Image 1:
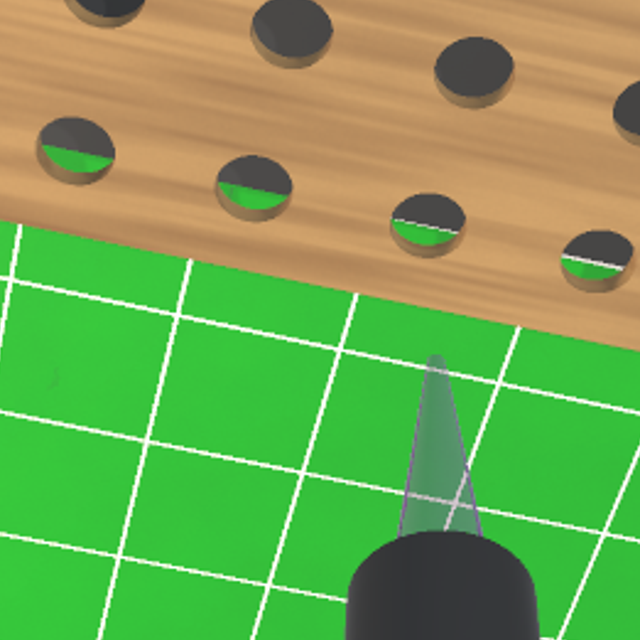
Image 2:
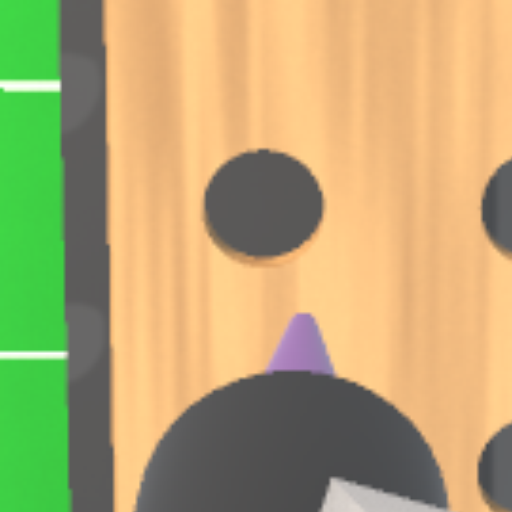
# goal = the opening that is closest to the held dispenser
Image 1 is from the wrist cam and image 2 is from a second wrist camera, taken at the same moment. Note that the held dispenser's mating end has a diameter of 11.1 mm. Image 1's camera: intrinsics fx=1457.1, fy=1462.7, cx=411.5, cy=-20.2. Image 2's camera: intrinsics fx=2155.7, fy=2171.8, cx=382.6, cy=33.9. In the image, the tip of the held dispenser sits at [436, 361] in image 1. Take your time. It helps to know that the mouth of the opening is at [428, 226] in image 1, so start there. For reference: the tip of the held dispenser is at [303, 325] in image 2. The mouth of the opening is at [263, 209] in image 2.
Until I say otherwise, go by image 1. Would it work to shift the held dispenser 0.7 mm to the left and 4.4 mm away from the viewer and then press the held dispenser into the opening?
Yes. It's already straight, so go ahead.
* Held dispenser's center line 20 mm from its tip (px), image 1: [438, 476]
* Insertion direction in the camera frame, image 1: [0.00, -0.42, 0.91]
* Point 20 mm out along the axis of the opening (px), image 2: [255, 271]
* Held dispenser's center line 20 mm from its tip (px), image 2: [298, 417]
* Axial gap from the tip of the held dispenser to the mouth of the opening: 36.3 mm
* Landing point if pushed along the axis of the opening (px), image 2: [309, 204]
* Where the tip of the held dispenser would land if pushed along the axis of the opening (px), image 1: [432, 200]
